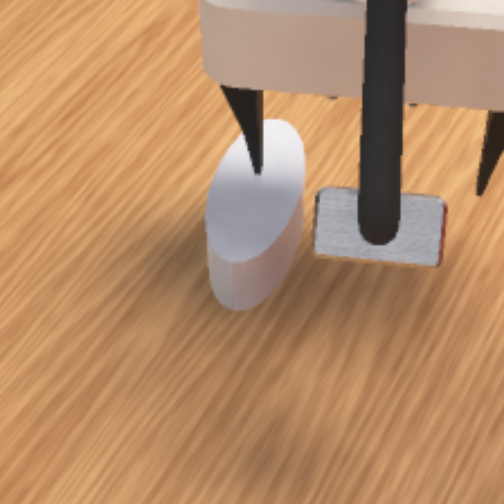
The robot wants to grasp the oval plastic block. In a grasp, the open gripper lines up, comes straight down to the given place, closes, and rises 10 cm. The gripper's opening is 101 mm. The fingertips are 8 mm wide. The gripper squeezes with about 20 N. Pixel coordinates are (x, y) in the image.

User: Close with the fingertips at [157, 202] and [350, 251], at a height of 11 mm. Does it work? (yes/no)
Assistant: yes
